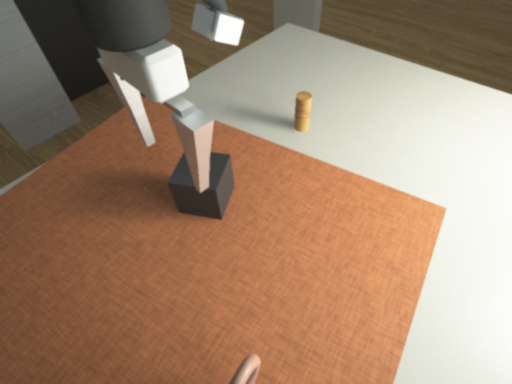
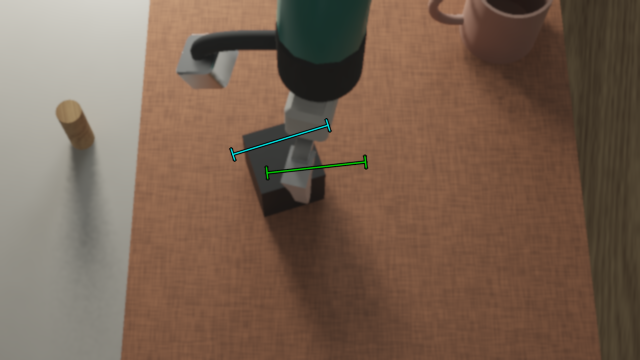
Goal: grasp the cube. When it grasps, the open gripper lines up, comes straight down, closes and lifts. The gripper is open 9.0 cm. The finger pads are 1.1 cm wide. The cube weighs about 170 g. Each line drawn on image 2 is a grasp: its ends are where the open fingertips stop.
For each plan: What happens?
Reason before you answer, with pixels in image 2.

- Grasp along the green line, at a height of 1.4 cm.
Open fingertips: (267, 172) and (365, 162)
Way in: a finger hits the cube at (265, 157).
Answer: A finger hits the cube on the way in.
